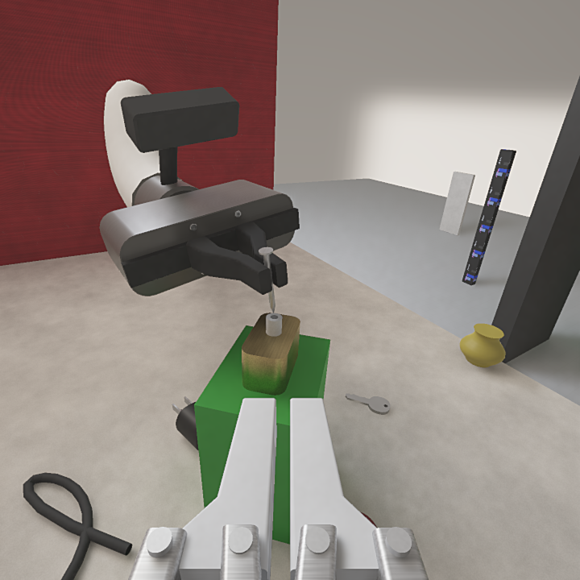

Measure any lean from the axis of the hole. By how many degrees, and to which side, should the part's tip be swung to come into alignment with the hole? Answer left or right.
7 degrees, left

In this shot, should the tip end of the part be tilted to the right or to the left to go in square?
It should be tilted to the left.

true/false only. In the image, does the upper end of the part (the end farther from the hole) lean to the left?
true

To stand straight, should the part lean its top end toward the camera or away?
away

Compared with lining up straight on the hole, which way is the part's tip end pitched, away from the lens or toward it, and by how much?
Away from the lens, 5°
